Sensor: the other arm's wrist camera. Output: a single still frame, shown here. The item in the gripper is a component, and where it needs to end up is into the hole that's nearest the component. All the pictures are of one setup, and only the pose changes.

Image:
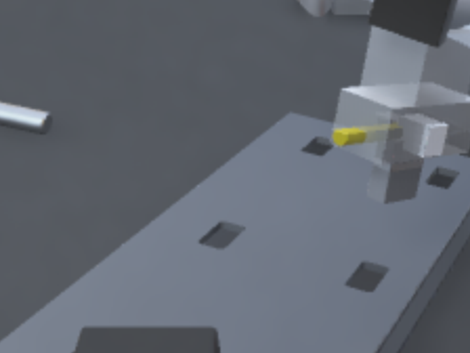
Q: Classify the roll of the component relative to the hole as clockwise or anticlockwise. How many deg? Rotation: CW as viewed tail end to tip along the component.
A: Clockwise, 22.2°
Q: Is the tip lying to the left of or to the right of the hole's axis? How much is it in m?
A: Right, 0.003 m
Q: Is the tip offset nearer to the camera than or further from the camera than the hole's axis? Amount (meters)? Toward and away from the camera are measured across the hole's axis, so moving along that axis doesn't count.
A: Further, 0.001 m
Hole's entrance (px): (367, 276)
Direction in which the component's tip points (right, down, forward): [-0.19, 0.94, 0.26]

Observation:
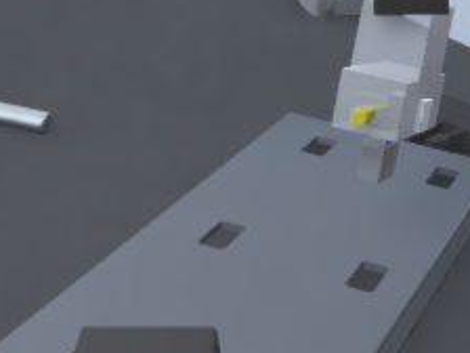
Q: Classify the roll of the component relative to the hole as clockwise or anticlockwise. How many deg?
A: Clockwise, 0.9°
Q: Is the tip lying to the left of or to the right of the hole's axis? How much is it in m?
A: Left, 0.002 m
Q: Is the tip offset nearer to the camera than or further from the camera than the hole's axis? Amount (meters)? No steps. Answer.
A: Further, 0.001 m
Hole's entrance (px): (367, 276)
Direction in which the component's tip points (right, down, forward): [-0.19, 0.96, 0.19]

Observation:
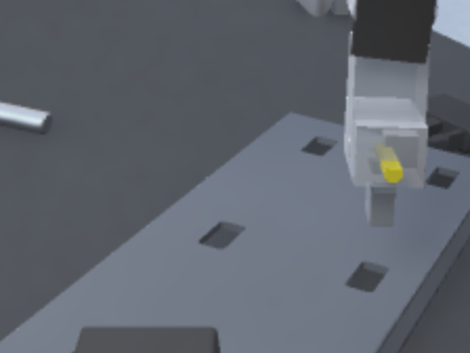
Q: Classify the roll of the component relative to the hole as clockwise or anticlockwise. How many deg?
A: Anticlockwise, 22.7°
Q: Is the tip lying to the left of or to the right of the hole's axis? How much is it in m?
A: Right, 0.001 m
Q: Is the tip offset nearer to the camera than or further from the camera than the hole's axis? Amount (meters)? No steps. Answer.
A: Nearer, 0.007 m
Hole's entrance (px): (367, 276)
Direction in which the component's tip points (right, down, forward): [-0.05, 0.97, 0.23]

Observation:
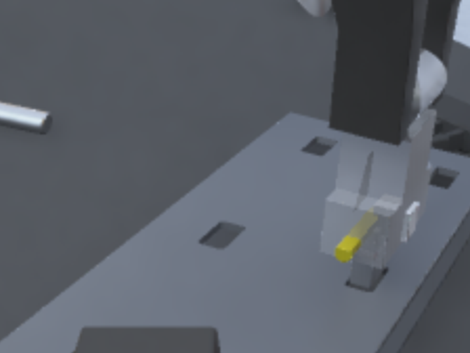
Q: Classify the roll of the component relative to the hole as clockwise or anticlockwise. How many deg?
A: 0.0°
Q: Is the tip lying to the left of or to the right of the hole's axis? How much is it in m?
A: 0.000 m
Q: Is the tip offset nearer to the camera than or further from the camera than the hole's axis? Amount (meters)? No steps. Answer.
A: 0.000 m
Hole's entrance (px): (367, 276)
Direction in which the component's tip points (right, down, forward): [-0.13, 0.91, 0.39]

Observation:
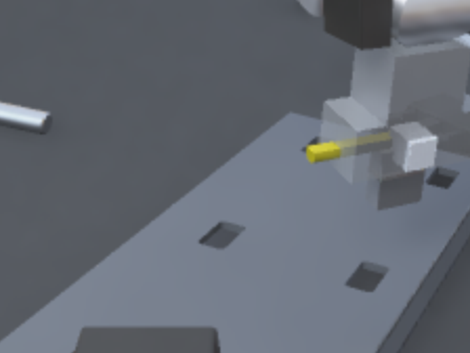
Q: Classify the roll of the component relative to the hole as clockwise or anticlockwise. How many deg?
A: Clockwise, 39.9°
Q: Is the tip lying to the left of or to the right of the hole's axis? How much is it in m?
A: Right, 0.003 m
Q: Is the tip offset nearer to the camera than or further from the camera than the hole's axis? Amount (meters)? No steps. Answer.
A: Further, 0.001 m
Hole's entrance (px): (367, 276)
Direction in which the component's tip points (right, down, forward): [-0.10, 0.88, 0.47]

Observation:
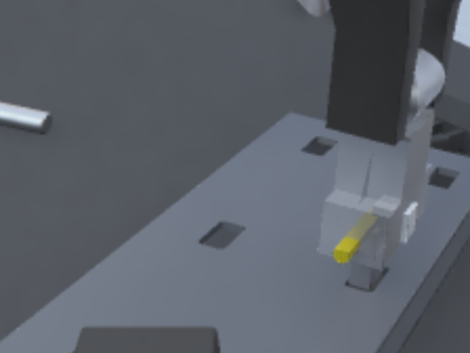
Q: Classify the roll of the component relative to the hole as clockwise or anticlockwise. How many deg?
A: 0.0°
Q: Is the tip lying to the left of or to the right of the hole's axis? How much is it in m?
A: 0.000 m
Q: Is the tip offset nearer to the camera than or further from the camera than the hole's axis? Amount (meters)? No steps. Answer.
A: Nearer, 0.001 m
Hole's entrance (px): (367, 276)
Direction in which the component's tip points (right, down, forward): [-0.12, 0.91, 0.39]

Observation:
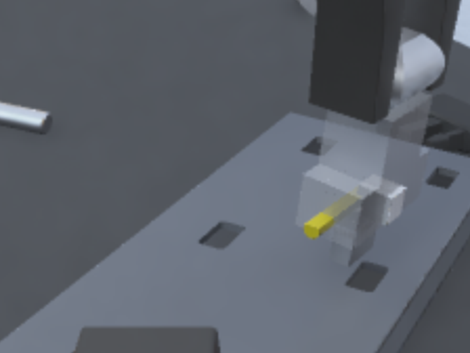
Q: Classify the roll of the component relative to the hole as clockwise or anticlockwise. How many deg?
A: Clockwise, 9.2°
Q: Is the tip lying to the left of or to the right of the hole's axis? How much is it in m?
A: Left, 0.005 m
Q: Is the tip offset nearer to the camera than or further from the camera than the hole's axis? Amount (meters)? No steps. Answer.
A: 0.000 m
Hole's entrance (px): (367, 276)
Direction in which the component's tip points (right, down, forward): [-0.17, 0.88, 0.45]

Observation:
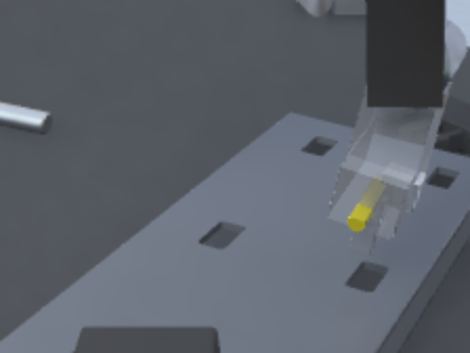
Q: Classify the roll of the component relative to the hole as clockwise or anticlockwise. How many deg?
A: Anticlockwise, 4.6°
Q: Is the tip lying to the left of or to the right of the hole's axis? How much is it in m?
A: Left, 0.002 m
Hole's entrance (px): (367, 276)
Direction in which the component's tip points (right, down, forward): [-0.24, 0.87, 0.43]
